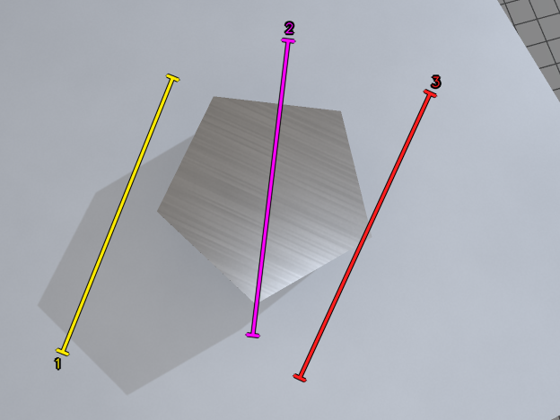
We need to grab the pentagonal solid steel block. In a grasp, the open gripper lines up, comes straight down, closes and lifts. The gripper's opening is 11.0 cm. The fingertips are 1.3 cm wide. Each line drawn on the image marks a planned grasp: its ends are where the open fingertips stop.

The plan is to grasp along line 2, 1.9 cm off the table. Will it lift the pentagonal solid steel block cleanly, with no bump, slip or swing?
Yes
